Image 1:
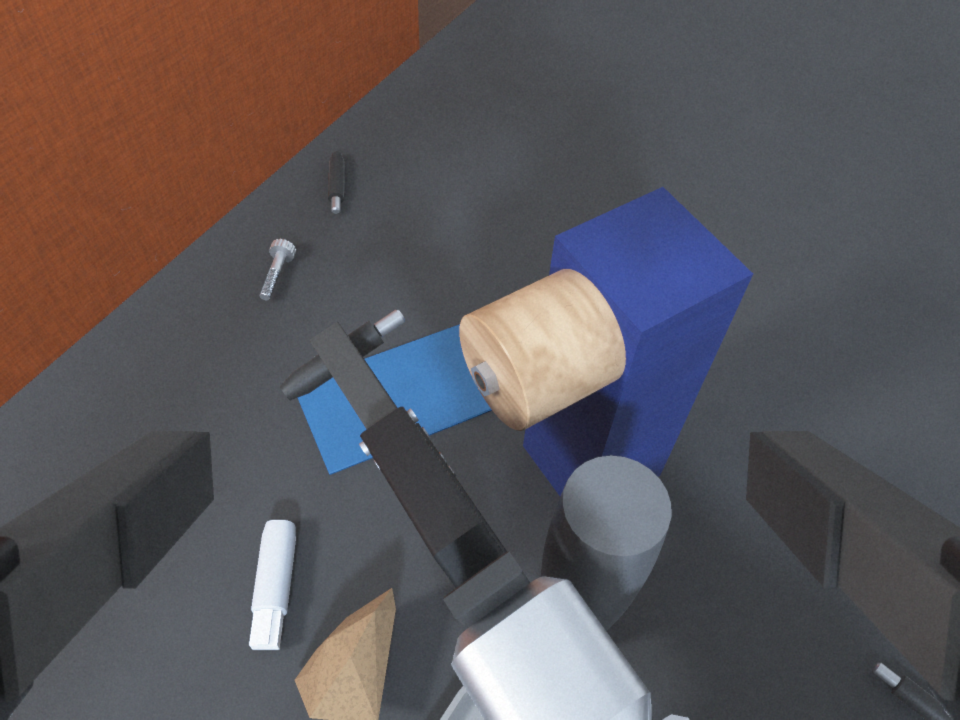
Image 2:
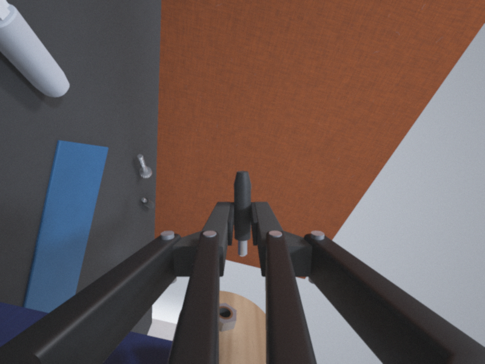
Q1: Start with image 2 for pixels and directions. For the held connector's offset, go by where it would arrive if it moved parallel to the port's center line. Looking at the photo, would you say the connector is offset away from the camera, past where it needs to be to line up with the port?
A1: Yes

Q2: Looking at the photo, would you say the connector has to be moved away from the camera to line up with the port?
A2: No

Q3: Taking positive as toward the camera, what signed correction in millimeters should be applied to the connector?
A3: +36.3 mm

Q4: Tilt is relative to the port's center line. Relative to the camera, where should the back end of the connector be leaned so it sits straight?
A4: Away from the camera

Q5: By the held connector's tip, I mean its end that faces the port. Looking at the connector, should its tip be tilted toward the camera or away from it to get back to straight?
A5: toward

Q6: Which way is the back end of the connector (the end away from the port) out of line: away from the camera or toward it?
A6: Toward it

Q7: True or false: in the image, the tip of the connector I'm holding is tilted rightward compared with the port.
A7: True

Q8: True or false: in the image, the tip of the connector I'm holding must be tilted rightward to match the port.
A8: False

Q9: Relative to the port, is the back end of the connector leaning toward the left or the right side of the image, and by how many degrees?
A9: Toward the left side, 14.7 degrees
